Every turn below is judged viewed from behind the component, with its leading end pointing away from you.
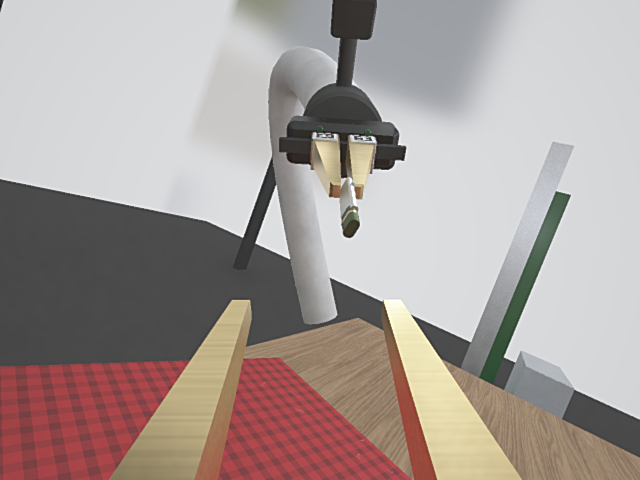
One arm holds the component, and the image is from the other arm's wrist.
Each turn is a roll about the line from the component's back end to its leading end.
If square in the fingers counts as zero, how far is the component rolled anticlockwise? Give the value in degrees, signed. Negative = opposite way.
24
